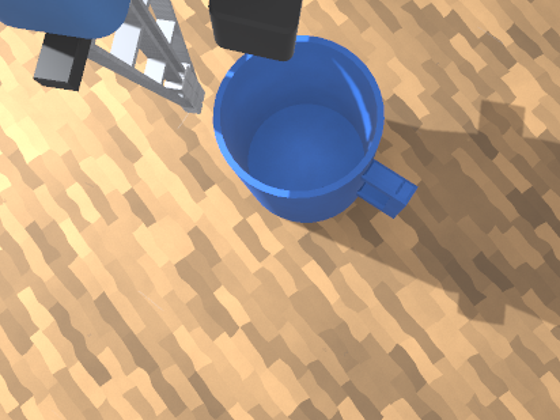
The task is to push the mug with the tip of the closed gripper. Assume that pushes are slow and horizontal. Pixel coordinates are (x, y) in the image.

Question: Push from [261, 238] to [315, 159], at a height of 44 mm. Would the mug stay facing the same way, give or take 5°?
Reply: No.
